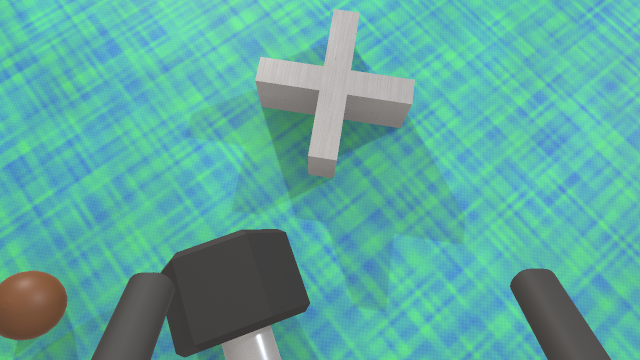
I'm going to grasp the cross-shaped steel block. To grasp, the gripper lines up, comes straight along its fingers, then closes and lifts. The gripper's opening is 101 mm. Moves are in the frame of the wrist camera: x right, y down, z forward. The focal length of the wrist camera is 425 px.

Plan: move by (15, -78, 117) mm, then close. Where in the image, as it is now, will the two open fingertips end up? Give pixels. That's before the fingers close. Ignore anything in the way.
(270, 97) and (444, 97)

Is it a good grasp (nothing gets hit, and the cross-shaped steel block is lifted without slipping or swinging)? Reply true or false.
true
